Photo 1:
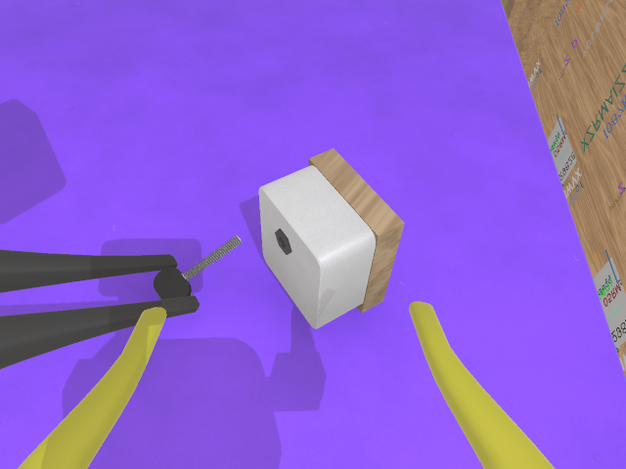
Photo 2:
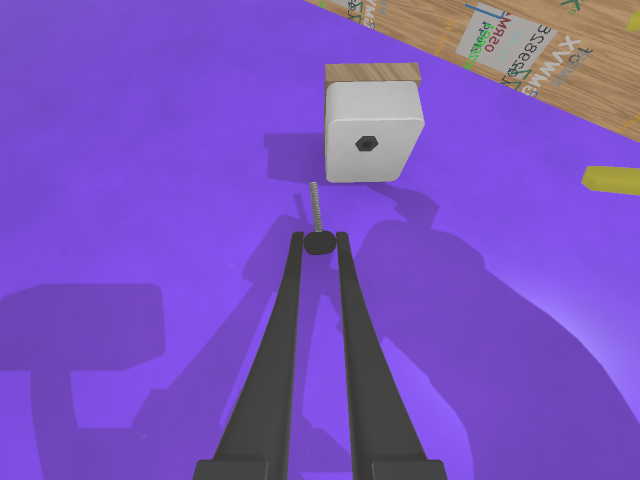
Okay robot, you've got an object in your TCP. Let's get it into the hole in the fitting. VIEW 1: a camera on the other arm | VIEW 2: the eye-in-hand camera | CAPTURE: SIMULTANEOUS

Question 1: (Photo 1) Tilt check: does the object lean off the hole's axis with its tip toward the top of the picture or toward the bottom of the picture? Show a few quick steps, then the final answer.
Tip at [239, 238]
30 mm back along its center line: [184, 277]
If it were straight, that would be at [178, 266]
The difference has a component of 12.5 px toward the bottom of the picture
At about 2.25 px/mm, that's 12.5 / 2.25 = 5.6 mm
Its tail end leans asin(5.6 / 30) = 11° that way, so its tip points toward the top of the picture
So: Up
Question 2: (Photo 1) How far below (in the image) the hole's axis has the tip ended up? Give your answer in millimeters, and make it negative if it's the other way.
-9.2
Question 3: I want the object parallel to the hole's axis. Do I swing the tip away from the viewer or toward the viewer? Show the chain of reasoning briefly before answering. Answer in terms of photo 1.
If it were straight, the object would be seen about 76° from end-on
It's seen about 83° from end-on
Its tail end leans 83 - 76 = 7° away from the viewer, so its tip points toward the viewer
So: Away
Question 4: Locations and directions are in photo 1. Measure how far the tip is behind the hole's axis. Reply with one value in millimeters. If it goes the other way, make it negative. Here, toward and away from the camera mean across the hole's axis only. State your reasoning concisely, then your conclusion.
Photo 1: tip at [239, 238], hole at [281, 242]
Photo 2: tip at [313, 183], hole at [366, 145]
Let g be the gap along the axis, d the offset away from photo 1's camera, and s the offset downward in photo 1
s ≈ -9.2 mm
In photo 1 it looks 16.9 mm out along the axis: 0.95 g + 0.3 d + 0.01 s = 16.9
In photo 2 it looks -34.0 mm across the axis (right is positive): -0.75 d + 0.66 s = -34.0
Solving: g = 6.1 mm, d = 37.2 mm
So: 37.2
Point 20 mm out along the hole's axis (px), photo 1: [237, 263]
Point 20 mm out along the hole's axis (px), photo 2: [370, 177]
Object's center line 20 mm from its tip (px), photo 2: [316, 215]
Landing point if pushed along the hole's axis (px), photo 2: [313, 174]
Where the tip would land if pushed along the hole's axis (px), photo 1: [250, 233]
